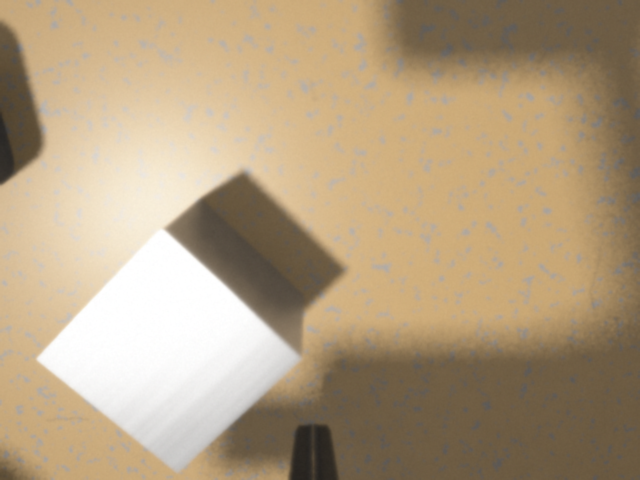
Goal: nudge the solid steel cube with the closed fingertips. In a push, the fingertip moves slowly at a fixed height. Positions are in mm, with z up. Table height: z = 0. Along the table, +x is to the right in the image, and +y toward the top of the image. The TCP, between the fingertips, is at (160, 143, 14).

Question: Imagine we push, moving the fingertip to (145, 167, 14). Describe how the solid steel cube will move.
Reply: It slides, and turns counterclockwise by about 20° (seen from above).
